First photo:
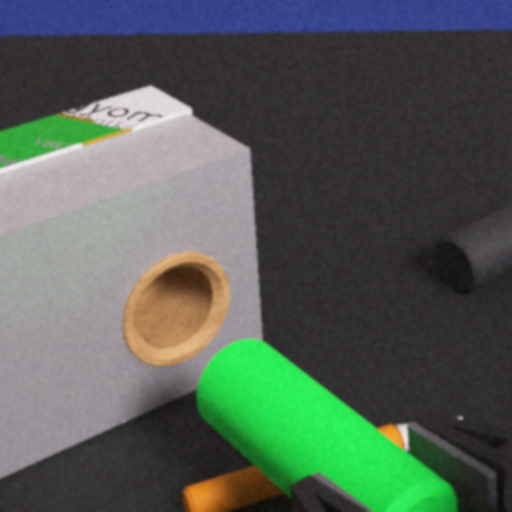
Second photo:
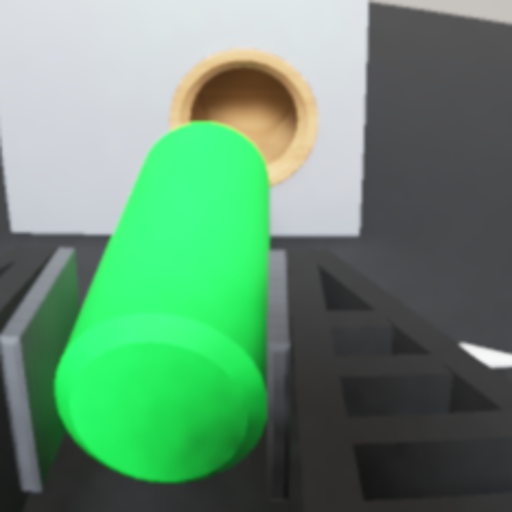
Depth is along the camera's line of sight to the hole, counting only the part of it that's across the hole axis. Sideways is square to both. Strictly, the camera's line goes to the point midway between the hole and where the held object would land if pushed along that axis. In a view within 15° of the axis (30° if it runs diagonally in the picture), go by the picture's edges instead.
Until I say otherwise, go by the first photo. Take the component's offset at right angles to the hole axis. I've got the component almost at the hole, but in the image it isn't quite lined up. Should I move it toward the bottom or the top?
top

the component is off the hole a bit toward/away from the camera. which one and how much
toward, 3.5 mm

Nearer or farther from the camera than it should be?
nearer

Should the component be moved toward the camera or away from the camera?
away from the camera
